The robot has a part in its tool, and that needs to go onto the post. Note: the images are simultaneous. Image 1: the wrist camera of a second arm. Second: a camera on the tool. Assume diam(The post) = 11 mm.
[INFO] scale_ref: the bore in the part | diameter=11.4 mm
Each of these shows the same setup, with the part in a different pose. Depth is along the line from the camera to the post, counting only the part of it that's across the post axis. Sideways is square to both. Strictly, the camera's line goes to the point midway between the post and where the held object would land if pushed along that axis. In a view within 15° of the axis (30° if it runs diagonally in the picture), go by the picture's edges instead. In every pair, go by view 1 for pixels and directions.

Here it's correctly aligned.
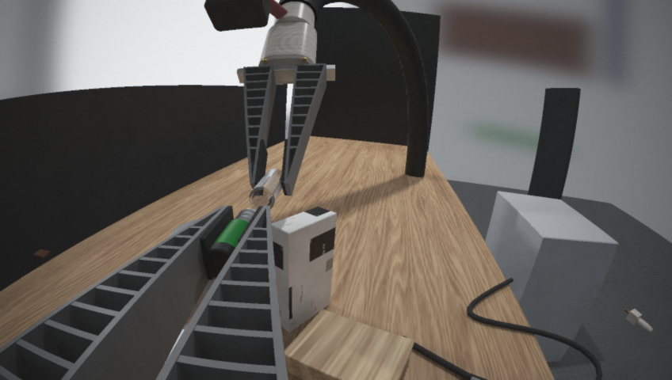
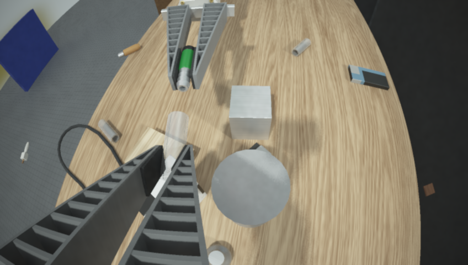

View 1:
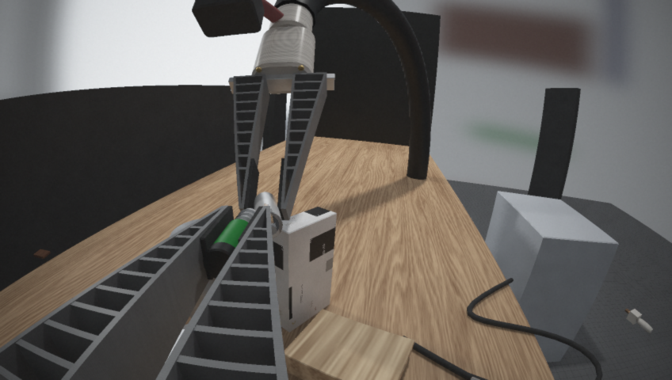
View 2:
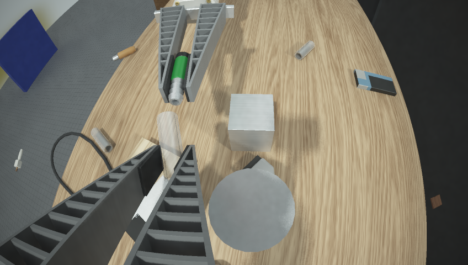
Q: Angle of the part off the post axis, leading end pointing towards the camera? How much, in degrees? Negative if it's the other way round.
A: 10
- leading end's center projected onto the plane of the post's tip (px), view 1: (265, 231)

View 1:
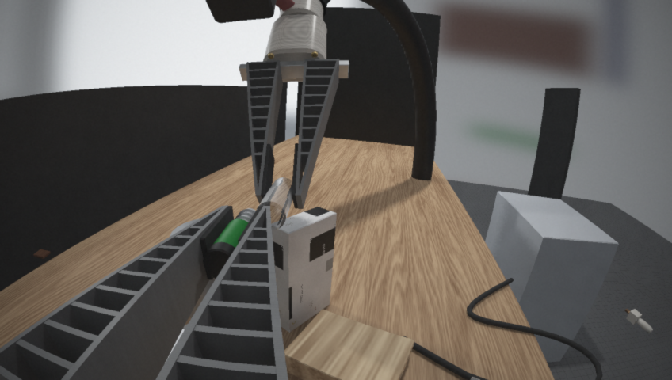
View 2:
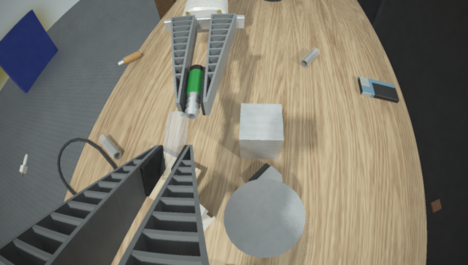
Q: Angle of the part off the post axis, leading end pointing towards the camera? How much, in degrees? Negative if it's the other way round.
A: 0
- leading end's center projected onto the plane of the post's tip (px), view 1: (270, 216)

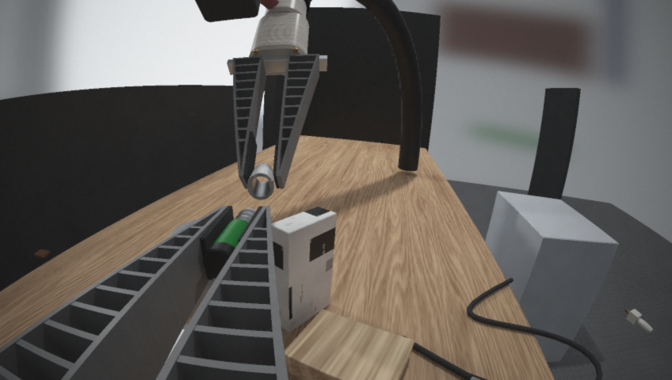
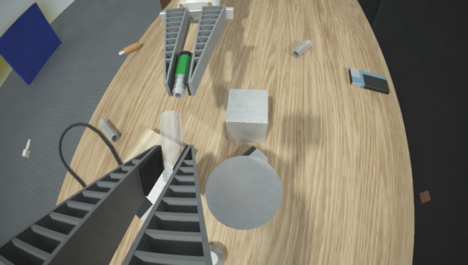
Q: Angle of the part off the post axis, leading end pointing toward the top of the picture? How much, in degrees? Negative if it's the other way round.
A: 5
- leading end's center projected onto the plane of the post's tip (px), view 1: (250, 200)

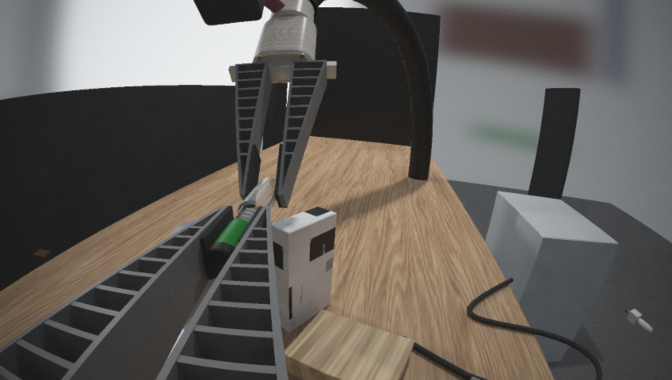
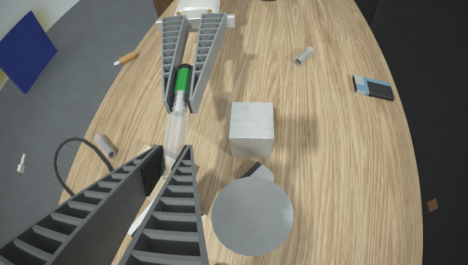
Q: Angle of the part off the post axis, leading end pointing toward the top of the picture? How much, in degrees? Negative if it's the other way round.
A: 0
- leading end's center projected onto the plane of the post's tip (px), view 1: (250, 216)
